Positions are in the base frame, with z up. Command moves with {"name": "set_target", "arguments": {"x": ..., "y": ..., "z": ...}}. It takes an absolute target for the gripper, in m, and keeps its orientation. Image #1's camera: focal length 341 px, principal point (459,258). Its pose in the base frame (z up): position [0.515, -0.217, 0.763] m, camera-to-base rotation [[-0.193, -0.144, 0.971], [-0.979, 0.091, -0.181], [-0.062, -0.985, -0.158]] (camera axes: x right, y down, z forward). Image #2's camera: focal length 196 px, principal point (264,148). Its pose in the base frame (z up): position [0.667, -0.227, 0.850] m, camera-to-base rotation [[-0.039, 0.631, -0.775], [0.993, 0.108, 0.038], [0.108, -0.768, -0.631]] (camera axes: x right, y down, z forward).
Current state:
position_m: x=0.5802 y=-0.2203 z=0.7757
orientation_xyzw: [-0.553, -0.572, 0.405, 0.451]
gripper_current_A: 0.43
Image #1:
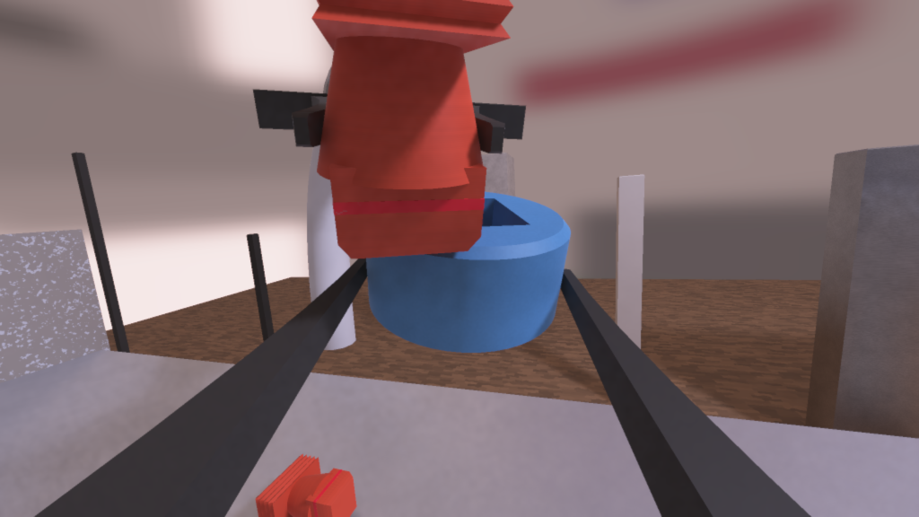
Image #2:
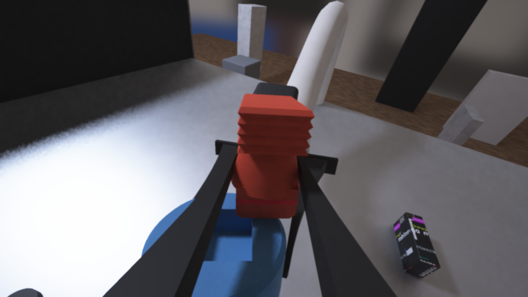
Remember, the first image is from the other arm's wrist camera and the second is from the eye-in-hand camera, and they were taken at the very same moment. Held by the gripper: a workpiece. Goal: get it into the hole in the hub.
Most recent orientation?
[-0.553, -0.572, 0.405, 0.451]

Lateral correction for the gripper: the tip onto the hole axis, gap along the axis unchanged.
{"name": "set_target", "arguments": {"x": 0.6008, "y": -0.2405, "z": 0.7804}}
